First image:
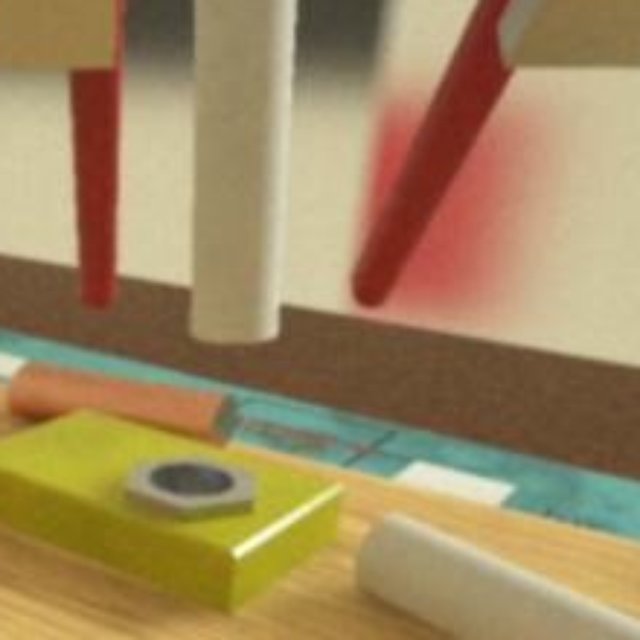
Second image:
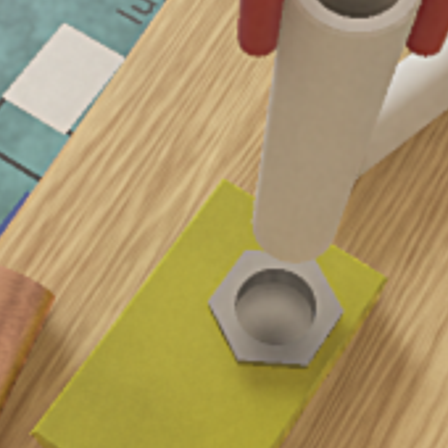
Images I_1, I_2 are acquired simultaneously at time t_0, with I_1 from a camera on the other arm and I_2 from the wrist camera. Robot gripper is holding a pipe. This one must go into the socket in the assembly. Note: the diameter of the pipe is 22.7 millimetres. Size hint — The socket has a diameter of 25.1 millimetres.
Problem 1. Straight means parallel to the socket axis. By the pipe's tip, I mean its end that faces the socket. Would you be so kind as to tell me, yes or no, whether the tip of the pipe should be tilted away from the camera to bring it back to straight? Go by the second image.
No
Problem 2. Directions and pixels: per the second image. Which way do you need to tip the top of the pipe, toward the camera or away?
away
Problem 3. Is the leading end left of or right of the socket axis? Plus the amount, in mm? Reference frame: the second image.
Right, 0.7 mm
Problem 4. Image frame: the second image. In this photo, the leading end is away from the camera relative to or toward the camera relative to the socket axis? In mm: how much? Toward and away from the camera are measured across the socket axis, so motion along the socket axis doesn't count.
Away, 8.2 mm
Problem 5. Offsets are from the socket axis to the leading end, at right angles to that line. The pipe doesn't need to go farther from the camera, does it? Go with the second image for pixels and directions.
No, it doesn't.
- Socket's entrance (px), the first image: (191, 479)
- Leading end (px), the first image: (233, 332)
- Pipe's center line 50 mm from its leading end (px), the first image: (240, 125)
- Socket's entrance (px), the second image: (275, 306)
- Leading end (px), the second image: (294, 223)
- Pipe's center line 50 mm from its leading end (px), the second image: (314, 141)
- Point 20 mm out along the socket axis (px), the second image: (280, 282)
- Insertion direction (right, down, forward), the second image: [0.01, 0.33, 0.94]
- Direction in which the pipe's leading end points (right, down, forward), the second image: [0.00, 0.27, 0.96]
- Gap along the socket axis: 43.6 mm
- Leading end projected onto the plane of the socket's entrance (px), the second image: (282, 282)
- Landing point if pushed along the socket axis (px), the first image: (219, 484)
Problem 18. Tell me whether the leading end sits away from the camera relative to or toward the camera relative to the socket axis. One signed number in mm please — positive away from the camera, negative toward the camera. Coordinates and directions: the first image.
-1.9
